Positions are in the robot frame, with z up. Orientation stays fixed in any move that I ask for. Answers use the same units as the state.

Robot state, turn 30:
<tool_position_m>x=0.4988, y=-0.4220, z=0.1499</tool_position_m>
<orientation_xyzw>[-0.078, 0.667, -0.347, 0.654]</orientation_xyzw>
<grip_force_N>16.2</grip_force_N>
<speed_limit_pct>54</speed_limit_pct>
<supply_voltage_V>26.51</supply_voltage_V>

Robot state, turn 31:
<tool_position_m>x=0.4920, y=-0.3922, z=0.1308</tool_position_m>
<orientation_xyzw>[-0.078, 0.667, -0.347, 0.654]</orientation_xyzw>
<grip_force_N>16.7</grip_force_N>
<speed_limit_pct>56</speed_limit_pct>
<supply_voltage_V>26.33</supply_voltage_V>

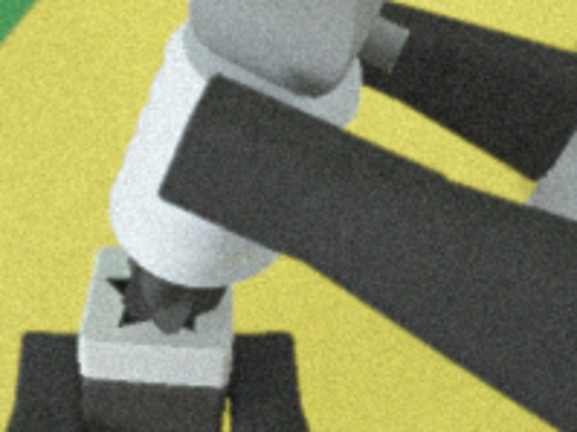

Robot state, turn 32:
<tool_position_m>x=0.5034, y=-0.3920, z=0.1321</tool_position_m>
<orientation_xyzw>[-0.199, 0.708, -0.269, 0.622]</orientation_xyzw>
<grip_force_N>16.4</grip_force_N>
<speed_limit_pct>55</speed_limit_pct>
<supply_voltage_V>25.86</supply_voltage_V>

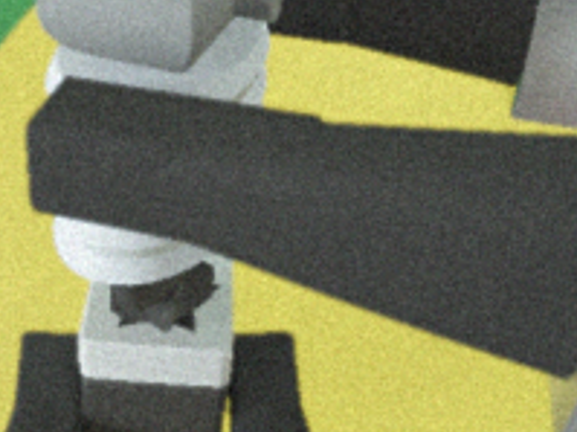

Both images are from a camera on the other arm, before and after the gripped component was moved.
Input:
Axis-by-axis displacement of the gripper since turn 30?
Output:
x=0.0046, y=0.0300, z=-0.0178
